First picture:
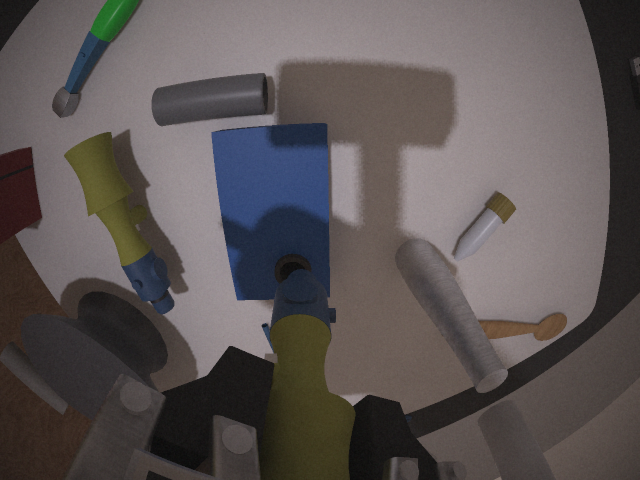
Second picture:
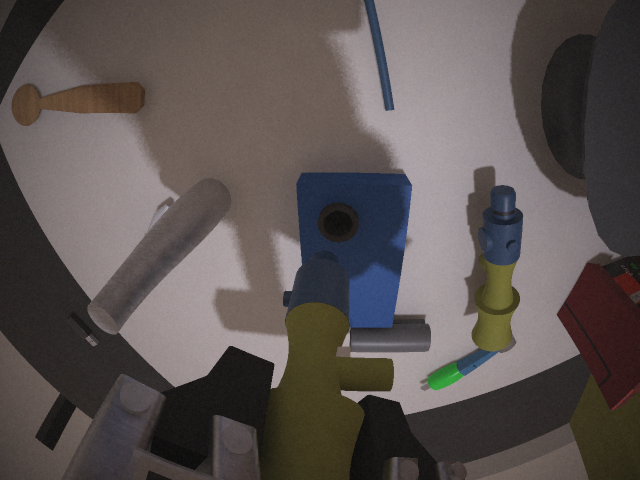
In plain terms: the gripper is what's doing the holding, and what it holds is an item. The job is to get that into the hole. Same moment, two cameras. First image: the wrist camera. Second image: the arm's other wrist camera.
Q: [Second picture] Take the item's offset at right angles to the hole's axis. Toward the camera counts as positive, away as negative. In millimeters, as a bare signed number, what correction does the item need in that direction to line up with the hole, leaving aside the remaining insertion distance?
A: 7.0
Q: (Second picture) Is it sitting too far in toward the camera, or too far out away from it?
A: Too far out away from it
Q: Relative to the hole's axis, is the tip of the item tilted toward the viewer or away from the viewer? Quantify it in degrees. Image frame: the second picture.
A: 0 deg
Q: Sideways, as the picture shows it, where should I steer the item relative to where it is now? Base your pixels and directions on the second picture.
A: Further right
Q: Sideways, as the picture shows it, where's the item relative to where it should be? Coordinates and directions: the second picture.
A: Too far left
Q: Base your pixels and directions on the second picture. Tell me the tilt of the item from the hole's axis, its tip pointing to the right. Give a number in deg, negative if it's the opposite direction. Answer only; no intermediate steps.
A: 0
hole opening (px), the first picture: [292, 273]
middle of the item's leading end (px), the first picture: [301, 280]
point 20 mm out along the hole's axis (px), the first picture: [291, 302]
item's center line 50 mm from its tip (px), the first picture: [299, 394]
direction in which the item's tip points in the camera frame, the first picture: [-0.06, -0.41, 0.91]
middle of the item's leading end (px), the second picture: [324, 262]
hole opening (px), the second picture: [338, 224]
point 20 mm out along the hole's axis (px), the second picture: [336, 252]
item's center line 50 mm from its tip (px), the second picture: [309, 388]
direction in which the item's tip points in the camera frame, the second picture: [0.06, -0.50, 0.86]
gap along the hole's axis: 15.8 mm
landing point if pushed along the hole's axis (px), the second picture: [327, 239]
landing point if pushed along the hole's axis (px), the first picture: [302, 259]
